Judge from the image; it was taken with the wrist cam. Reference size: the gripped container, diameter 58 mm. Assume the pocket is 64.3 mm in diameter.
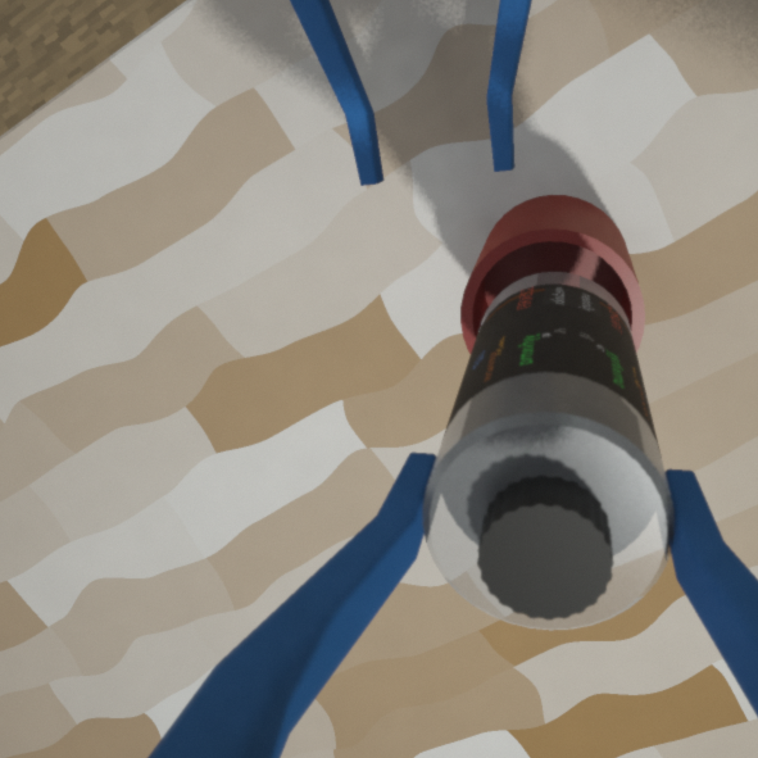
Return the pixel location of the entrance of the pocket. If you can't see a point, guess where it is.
[551, 319]
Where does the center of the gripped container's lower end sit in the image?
[554, 344]
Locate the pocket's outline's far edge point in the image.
[547, 392]
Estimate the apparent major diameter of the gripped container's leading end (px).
142 px
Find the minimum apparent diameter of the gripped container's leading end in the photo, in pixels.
132 px
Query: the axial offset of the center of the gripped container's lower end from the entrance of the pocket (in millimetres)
19.2 mm
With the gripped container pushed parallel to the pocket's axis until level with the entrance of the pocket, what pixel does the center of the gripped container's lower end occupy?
[555, 327]
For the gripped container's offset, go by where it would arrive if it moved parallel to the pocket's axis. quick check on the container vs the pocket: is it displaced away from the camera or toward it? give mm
away from the camera, 3.4 mm
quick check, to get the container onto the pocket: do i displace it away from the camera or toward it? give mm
toward the camera, 3.4 mm
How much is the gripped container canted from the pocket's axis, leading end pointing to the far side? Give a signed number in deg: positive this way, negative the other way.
0
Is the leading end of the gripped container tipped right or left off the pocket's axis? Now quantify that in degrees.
0°
